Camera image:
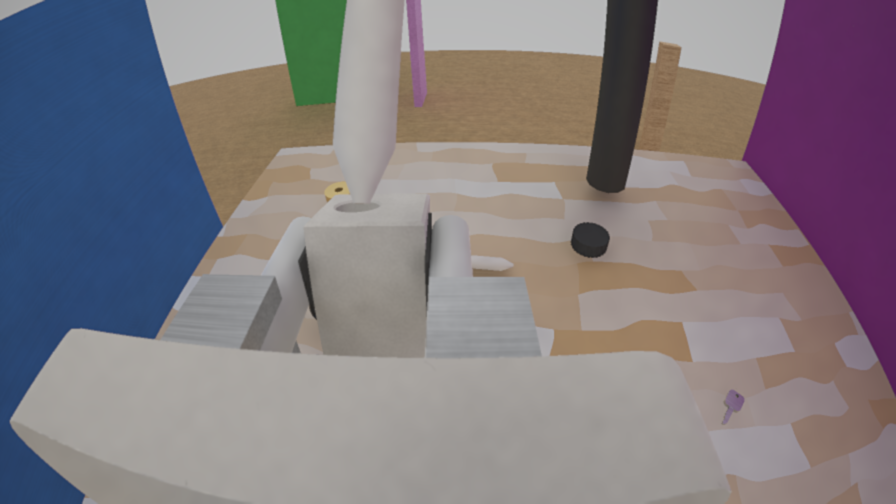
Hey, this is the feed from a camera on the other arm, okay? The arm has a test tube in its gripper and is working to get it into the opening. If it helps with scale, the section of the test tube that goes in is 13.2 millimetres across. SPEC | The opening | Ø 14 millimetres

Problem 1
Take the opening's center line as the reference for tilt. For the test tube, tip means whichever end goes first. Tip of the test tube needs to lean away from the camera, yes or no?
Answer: Yes

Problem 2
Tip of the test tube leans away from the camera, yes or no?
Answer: No

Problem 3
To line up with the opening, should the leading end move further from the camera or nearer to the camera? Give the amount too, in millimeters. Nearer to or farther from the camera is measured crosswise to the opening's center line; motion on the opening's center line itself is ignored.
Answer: further, 42.5 mm

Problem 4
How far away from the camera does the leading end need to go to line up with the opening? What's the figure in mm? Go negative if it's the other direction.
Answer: +42.5

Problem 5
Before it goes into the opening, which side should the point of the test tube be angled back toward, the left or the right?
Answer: It should be angled back toward the right.
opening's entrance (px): (357, 205)
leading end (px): (361, 203)
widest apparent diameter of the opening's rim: 44 px
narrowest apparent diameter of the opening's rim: 11 px
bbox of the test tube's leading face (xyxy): [353, 203, 369, 204]
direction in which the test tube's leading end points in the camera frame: [-0.03, 1.00, 0.05]
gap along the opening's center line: 11.7 mm
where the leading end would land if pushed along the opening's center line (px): (365, 256)
